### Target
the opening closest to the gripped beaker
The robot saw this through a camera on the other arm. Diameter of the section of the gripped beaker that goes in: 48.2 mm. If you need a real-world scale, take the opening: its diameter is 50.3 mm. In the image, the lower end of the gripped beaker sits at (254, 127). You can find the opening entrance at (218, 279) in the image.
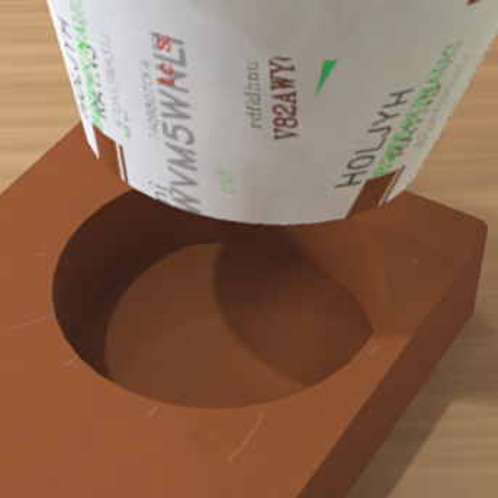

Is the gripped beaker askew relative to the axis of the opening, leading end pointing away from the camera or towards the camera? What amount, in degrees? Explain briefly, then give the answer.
If it were straight, the gripped beaker would be seen about 51° from end-on
It's seen about 60° from end-on
Its top leans 60 - 51 = 9° away from the camera, so its leading end points towards the camera
Answer: 9 degrees towards

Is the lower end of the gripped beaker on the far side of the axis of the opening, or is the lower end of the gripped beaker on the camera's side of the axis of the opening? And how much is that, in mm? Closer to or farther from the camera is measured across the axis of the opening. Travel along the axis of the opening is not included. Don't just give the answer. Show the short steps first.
Leading end at (254, 127), opening at (218, 279)
Gap along the axis ≈ 22.6 mm
Pushed straight in, it lands at (255, 243)
Its miss has a component of 35.5 px away from the camera
Scale that way ≈ 4.6 px/mm
Offset = 35.5 / 4.6 = 7.7 mm
Answer: 7.7 mm to the far side

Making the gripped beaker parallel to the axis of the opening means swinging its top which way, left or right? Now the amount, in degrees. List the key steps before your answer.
Leading end at (254, 127)
10 mm back along its center line: (262, 64)
If it were straight, that would be at (254, 69)
The difference has a component of 7.9 px right
At about 7.32 px/mm, that's 7.9 / 7.32 = 1.1 mm
Its top leans asin(1.1 / 10) = 6° that way, so its leading end points left
Answer: 6 degrees left

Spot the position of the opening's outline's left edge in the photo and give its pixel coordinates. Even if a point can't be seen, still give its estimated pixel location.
(52, 282)

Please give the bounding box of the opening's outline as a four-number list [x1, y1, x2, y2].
[52, 171, 385, 407]

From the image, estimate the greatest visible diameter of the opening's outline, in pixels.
333

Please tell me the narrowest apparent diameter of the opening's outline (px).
236

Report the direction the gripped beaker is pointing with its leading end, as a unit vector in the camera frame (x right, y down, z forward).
[-0.09, 0.77, 0.64]

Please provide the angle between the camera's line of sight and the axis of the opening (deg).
45

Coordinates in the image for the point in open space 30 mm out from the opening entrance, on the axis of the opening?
(213, 121)

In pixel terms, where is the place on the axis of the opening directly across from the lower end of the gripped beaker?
(215, 164)
